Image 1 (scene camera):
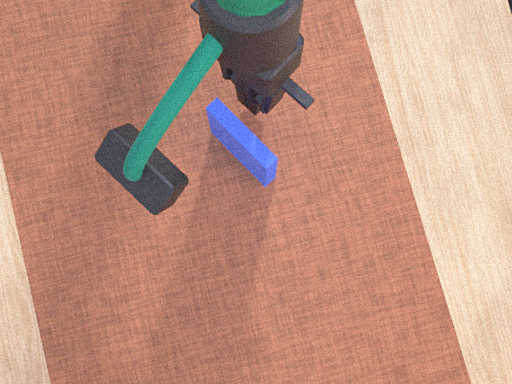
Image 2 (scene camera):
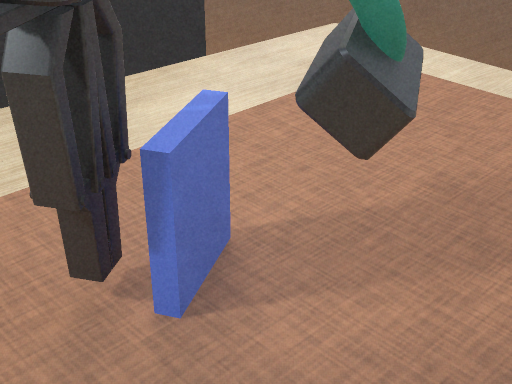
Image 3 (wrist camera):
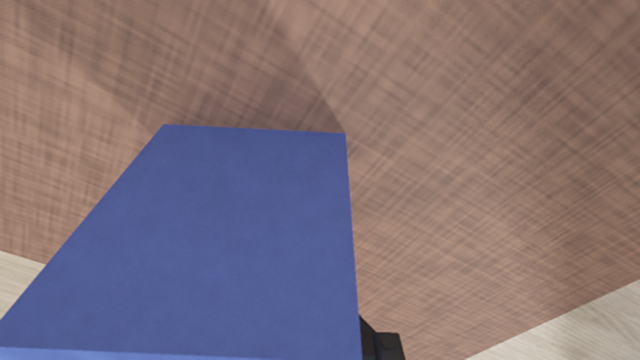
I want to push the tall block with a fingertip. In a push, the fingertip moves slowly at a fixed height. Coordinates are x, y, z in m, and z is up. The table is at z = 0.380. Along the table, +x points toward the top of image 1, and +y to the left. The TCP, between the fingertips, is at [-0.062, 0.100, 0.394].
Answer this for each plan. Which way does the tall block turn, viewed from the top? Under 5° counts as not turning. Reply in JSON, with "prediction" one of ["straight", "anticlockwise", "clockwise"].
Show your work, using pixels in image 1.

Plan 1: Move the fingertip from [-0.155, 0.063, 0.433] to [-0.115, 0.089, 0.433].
Center of mass: [242, 144]
Path: [299, 199] to [266, 151]
Looking along the push, its line passes 0.012 m right of the center of mass.
Pushing on the right turns it counterclockwise.
Answer: {"prediction": "anticlockwise"}
